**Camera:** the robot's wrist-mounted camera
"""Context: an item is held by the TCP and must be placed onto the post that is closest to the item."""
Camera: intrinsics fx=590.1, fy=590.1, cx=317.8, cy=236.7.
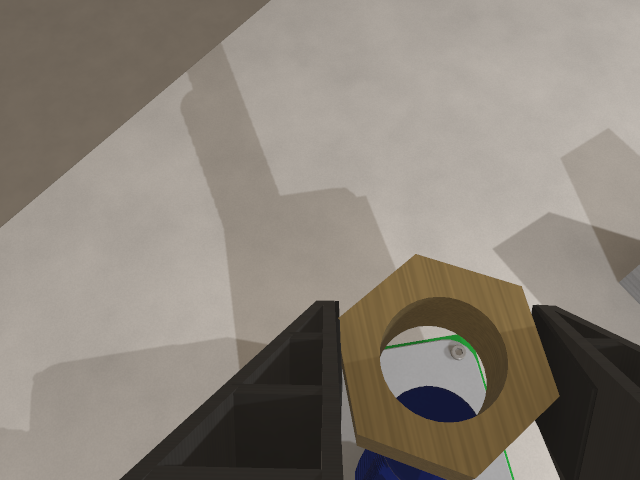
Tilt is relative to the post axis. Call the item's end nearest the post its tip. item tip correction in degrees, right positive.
-3
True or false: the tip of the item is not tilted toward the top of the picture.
False
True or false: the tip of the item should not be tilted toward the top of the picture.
True
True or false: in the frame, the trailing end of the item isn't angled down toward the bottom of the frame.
False
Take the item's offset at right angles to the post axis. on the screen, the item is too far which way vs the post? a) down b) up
b
